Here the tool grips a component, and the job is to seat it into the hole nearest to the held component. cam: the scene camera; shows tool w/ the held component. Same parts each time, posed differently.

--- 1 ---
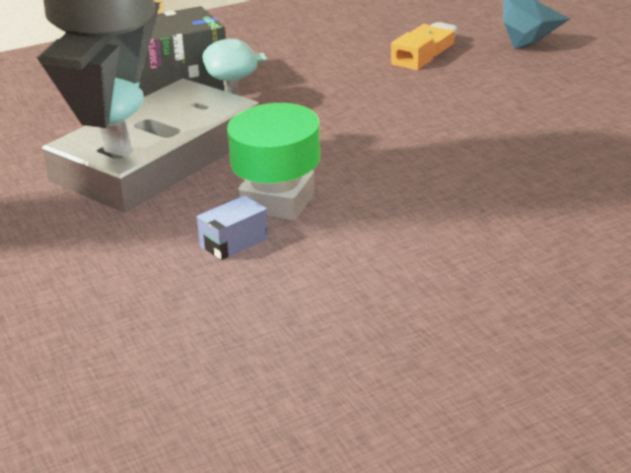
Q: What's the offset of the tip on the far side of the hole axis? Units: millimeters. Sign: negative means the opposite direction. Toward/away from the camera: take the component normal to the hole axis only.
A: -4

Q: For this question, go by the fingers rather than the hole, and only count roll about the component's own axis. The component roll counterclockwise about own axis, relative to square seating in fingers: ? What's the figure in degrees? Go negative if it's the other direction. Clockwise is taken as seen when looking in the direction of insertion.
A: -19

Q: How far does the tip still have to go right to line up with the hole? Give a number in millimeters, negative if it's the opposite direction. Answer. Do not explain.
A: -5

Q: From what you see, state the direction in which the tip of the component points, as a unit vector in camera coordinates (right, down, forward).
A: [0.10, 0.79, 0.60]

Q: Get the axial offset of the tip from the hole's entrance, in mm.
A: 3 mm

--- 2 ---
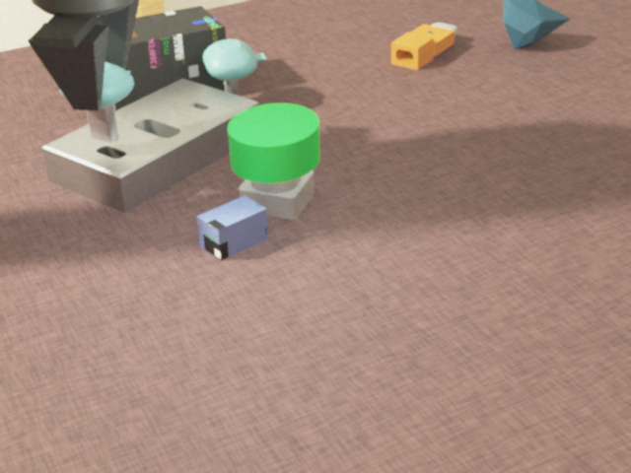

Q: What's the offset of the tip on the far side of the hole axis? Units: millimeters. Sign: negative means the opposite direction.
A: 1

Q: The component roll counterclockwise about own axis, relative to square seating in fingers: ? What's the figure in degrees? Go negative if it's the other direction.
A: -23

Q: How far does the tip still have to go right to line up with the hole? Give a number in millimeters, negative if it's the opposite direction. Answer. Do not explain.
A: 3

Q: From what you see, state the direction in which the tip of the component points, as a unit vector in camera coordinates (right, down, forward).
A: [0.05, 0.86, 0.51]

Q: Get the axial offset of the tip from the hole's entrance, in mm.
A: 10 mm
